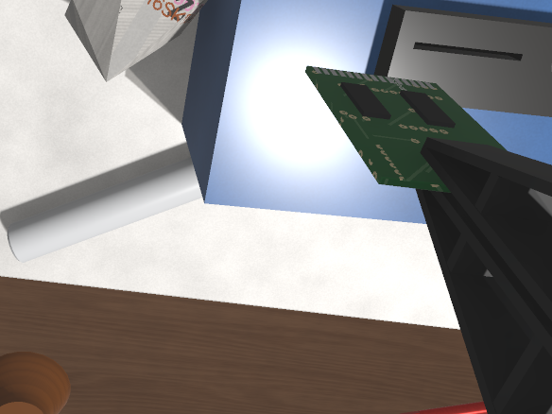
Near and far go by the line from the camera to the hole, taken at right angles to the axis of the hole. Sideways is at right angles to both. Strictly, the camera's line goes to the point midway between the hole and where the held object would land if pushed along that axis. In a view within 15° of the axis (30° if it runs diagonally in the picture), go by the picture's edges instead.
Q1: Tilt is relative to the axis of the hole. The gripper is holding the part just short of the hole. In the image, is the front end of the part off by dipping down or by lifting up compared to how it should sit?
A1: up
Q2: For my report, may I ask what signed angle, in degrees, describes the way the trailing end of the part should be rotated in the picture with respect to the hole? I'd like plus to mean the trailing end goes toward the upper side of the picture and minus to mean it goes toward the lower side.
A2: +6°
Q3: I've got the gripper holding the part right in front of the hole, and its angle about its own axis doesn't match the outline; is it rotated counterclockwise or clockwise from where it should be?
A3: It's rotated 2° clockwise from where it should be.
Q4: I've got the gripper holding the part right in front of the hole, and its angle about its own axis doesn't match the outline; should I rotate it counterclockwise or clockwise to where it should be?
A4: Rotate it 2° counterclockwise.
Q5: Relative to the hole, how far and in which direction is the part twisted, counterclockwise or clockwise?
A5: It's twisted 2° clockwise.
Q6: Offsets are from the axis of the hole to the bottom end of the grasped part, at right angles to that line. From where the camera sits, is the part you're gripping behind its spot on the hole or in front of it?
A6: In front
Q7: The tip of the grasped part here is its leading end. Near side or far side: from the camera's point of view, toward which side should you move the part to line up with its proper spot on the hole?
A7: Far side
